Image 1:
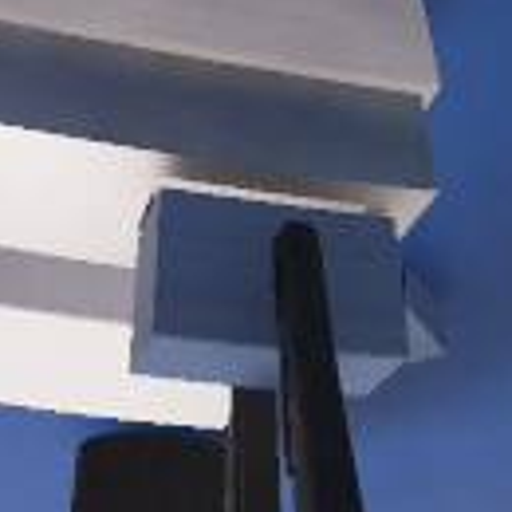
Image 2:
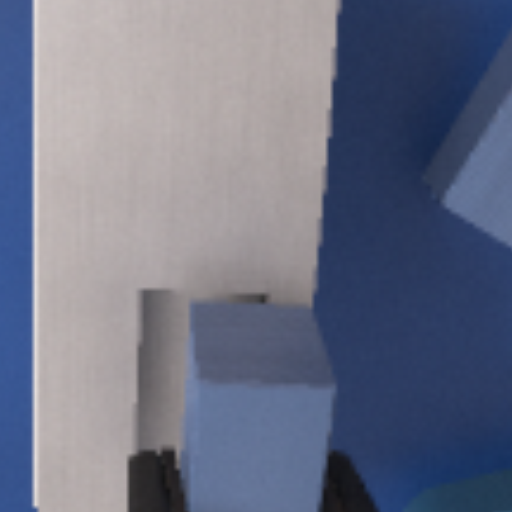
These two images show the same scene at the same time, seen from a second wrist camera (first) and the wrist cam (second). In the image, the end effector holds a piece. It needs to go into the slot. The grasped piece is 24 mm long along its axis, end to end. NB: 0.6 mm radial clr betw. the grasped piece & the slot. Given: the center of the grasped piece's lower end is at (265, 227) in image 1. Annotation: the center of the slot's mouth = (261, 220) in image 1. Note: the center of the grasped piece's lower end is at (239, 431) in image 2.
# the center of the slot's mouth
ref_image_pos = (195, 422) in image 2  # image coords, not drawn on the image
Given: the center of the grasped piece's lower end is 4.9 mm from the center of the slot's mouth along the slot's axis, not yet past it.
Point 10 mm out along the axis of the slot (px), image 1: (263, 273)
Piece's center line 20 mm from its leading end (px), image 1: (268, 343)
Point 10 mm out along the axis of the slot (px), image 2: (197, 457)
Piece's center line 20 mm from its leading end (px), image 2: (249, 510)
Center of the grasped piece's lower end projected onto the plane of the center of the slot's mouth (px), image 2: (237, 415)
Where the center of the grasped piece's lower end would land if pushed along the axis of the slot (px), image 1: (264, 201)
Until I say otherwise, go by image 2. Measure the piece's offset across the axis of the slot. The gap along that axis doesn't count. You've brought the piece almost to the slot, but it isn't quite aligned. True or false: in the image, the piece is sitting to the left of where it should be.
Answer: False
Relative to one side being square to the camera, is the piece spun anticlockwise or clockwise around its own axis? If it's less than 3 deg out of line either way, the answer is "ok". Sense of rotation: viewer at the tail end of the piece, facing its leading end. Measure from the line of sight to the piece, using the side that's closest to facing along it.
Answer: Clockwise
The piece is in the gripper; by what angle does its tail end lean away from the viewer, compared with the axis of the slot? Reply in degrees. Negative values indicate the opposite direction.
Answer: 0
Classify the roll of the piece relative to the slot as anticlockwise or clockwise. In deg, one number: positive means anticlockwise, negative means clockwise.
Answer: 0
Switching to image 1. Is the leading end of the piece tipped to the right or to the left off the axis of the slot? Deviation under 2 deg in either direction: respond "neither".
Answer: neither
